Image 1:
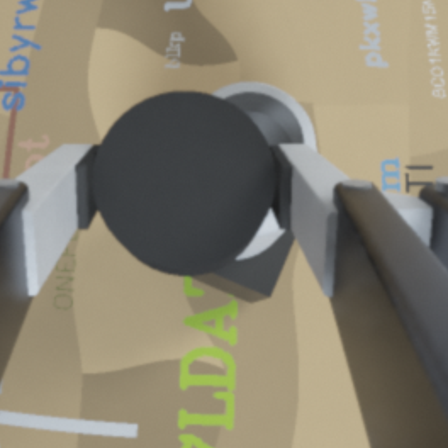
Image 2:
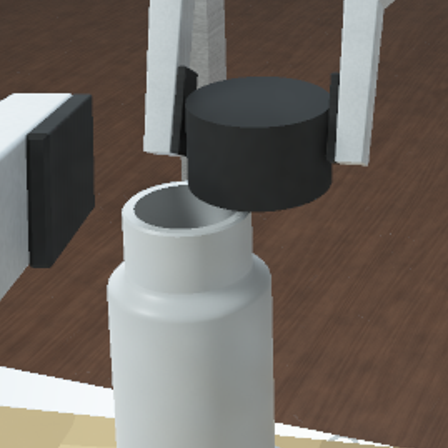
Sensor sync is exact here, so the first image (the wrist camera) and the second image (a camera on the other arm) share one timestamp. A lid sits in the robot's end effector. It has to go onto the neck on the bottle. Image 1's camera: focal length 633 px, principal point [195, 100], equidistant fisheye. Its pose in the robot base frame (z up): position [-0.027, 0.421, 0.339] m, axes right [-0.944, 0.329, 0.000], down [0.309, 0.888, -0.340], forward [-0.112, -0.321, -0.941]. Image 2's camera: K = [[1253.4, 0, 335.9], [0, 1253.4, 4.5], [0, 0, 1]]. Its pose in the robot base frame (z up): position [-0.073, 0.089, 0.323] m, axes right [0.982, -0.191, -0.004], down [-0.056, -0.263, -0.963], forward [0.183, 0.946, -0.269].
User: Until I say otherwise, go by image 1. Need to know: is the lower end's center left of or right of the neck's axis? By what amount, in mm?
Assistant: left, 16 mm
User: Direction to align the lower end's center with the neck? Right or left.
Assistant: right
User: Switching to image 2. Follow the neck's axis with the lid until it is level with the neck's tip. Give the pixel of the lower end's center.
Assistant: [260, 186]
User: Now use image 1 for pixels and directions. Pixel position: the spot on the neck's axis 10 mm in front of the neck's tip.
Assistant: [254, 130]
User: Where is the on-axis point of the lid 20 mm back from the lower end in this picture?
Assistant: [184, 179]
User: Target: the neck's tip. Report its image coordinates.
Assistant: [251, 142]
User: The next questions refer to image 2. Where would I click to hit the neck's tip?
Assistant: [186, 205]
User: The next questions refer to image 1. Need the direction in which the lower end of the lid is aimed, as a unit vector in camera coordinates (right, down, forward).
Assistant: [0.01, 0.34, 0.94]
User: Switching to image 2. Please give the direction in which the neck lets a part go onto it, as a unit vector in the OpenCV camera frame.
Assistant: [0.00, 0.96, 0.27]
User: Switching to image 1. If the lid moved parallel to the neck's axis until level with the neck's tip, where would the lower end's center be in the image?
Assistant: [186, 199]
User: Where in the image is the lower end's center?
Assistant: [186, 198]
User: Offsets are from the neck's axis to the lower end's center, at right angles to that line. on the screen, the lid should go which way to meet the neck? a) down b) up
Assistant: b
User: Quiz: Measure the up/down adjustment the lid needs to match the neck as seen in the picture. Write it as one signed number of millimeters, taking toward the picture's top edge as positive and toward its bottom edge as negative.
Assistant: +14 mm
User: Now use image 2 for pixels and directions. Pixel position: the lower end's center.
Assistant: [260, 181]
